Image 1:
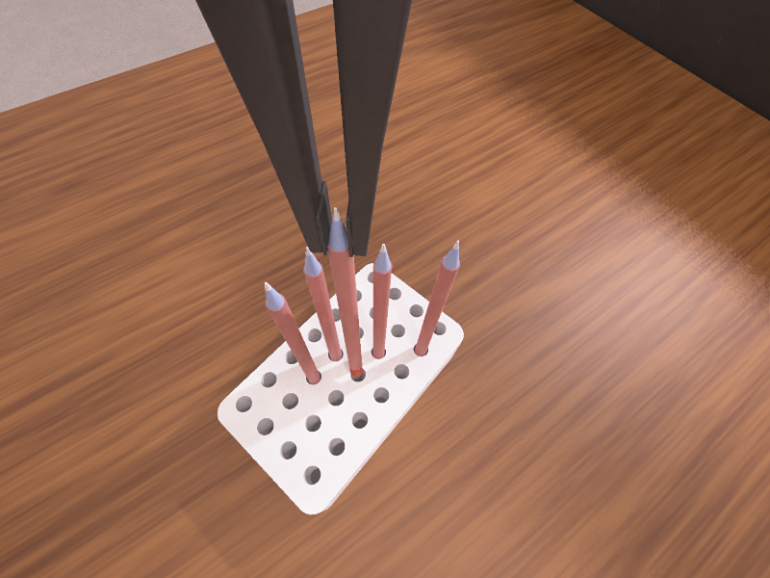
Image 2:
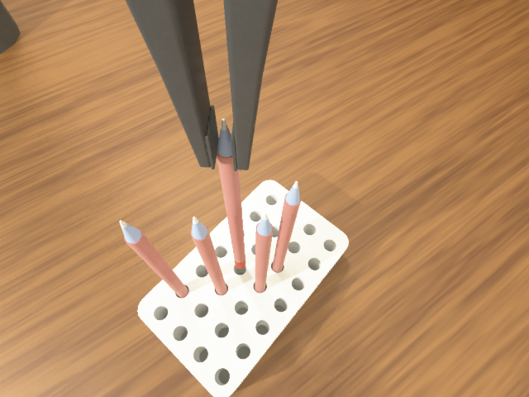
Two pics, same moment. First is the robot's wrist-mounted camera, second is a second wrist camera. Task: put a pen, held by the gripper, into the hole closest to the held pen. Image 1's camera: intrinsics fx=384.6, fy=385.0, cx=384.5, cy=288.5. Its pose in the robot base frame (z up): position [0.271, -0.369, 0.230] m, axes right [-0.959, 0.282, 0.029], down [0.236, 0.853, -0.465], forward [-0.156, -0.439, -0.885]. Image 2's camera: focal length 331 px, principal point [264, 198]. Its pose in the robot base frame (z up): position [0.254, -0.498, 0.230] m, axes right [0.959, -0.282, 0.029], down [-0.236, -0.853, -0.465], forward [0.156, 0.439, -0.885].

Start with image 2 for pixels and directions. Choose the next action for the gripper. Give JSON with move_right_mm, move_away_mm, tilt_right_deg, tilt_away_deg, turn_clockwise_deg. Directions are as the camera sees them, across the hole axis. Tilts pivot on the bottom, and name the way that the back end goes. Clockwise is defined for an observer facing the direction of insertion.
{"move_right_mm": -0.7, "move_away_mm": -0.5, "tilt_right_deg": 0, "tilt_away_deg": 0, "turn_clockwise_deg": 0}
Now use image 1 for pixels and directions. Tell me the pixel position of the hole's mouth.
[358, 374]
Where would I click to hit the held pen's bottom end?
[356, 371]
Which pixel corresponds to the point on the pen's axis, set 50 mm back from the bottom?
[352, 341]
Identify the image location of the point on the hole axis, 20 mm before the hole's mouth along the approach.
[356, 364]
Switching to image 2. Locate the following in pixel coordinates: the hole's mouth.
[240, 268]
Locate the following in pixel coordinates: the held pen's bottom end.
[240, 263]
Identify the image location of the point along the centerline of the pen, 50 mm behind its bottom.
[237, 237]
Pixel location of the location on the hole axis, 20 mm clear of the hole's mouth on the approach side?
[239, 260]
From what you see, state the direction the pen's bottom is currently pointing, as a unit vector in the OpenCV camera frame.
[-0.03, 0.46, 0.89]
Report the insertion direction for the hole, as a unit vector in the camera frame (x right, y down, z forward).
[-0.03, 0.46, 0.89]
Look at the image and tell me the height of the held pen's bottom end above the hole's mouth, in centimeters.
0.91 cm
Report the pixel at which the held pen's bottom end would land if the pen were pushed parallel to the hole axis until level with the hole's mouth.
[240, 267]
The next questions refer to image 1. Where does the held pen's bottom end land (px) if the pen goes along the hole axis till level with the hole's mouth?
[357, 375]
